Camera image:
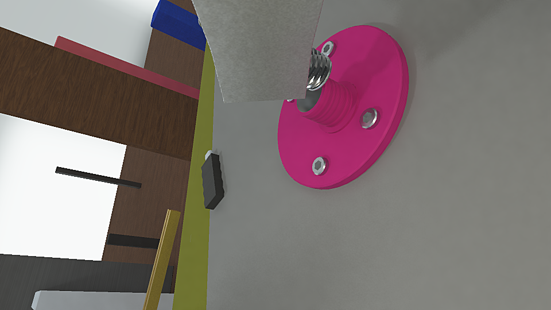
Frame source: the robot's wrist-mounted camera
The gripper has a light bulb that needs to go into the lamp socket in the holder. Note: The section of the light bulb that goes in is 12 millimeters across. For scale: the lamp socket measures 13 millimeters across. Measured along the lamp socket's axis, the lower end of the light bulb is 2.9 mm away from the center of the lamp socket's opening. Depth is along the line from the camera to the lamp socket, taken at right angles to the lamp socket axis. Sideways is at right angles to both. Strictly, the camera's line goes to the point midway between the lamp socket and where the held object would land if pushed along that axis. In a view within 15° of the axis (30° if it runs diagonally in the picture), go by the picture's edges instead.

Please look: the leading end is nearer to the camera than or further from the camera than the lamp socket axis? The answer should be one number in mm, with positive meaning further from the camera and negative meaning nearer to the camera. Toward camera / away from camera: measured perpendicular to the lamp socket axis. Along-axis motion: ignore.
-4.7
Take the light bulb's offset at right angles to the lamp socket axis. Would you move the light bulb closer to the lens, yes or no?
No
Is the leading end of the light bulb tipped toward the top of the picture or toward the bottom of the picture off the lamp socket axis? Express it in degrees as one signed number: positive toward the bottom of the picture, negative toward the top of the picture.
1
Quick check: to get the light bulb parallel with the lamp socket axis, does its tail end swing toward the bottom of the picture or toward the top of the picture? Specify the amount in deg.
1° down
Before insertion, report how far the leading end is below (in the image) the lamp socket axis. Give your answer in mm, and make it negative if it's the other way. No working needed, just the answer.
-7.2
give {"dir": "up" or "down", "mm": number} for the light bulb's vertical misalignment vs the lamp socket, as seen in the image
{"dir": "up", "mm": 7.2}
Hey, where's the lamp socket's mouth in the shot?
(308, 94)
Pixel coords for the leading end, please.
(319, 74)
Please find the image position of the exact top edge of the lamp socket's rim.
(317, 76)
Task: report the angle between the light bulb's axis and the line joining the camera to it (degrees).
56
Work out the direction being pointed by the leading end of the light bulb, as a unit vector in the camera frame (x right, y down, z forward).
[0.81, 0.27, 0.53]
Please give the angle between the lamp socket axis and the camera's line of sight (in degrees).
56
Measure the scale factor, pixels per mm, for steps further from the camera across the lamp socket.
1.6
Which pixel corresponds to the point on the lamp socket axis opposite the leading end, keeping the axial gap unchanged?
(302, 91)
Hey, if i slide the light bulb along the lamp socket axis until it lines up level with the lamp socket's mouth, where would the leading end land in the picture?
(326, 77)
